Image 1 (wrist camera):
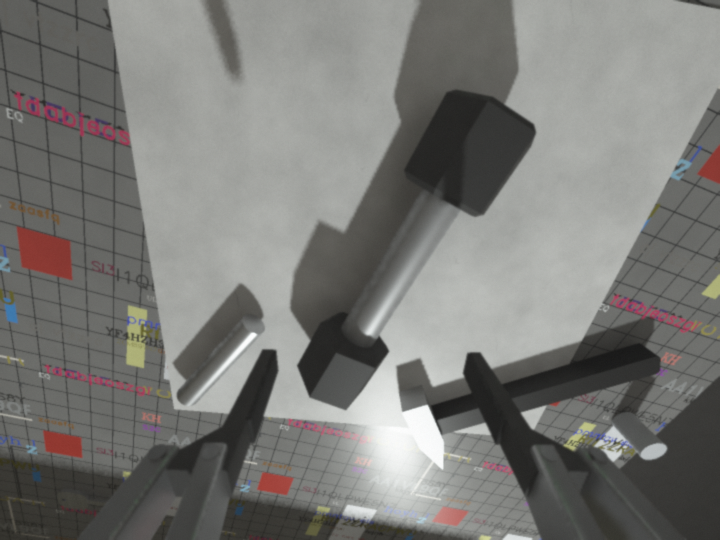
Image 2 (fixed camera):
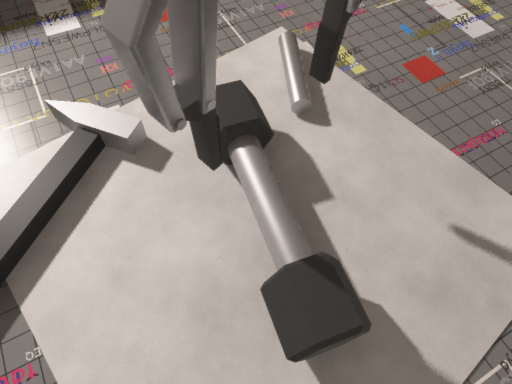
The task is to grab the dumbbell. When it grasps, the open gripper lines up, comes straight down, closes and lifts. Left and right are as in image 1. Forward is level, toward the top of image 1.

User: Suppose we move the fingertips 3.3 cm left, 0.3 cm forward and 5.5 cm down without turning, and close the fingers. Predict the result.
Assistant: A finger hits the dumbbell on the way in.

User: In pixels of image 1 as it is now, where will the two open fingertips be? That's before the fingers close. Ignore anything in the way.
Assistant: (244, 295) and (382, 297)

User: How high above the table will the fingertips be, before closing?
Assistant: 2.3 cm

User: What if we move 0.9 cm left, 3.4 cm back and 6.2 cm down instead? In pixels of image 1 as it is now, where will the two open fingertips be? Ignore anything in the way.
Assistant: (291, 337) and (414, 339)

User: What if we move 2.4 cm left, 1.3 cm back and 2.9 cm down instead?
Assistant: (249, 342) and (400, 344)

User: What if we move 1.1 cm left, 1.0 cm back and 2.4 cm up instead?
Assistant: (238, 422) and (454, 424)

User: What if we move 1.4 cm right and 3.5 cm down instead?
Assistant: (317, 316) and (467, 319)

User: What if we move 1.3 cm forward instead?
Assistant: (274, 336) and (468, 339)

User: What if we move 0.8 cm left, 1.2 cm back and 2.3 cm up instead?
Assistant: (248, 423) and (460, 425)

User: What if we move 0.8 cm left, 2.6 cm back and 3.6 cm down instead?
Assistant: (284, 353) and (425, 355)
